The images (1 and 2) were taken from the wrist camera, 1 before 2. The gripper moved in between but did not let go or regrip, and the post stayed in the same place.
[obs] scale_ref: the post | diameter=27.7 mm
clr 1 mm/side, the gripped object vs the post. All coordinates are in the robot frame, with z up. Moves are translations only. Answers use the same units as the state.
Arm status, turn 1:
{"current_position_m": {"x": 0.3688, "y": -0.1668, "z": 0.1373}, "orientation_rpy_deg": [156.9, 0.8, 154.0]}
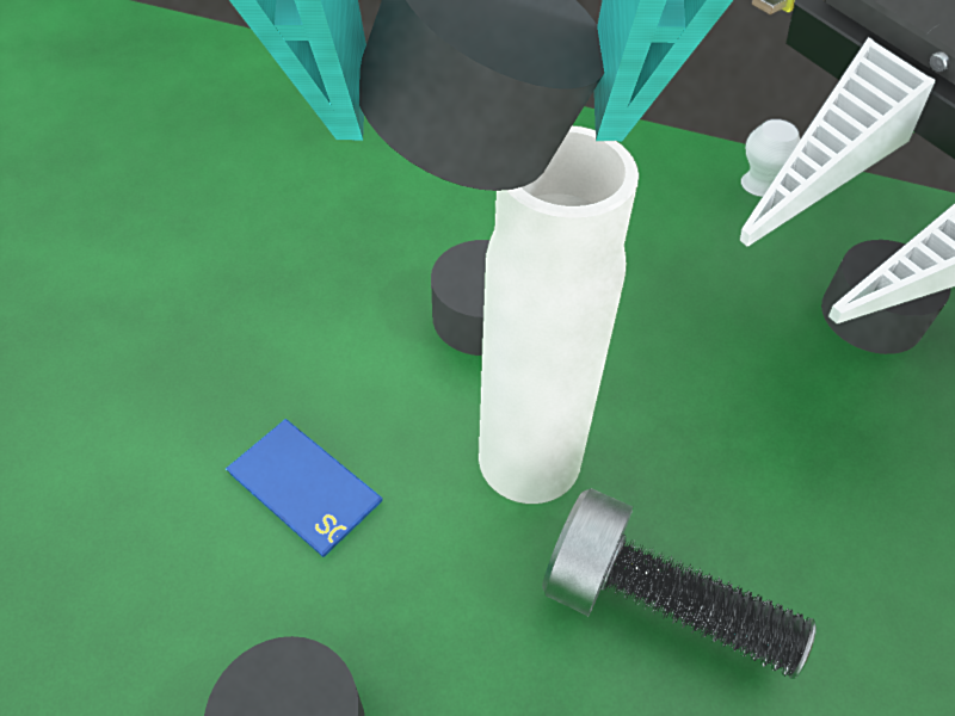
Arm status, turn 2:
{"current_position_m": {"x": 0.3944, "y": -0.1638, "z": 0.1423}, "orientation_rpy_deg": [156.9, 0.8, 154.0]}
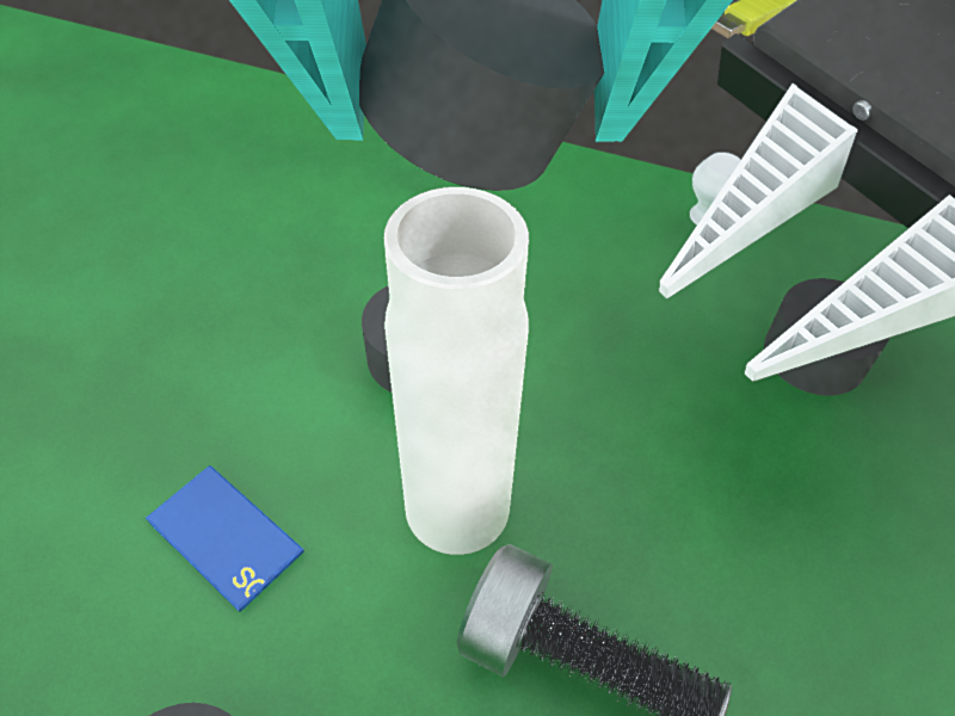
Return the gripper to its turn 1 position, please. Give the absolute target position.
{"x": 0.3688, "y": -0.1668, "z": 0.1373}
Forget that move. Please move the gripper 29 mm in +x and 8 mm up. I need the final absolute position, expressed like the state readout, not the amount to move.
{"x": 0.4234, "y": -0.1638, "z": 0.1503}
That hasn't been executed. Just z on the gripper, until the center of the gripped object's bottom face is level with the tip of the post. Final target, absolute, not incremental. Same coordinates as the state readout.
{"x": 0.3944, "y": -0.1638, "z": 0.1154}
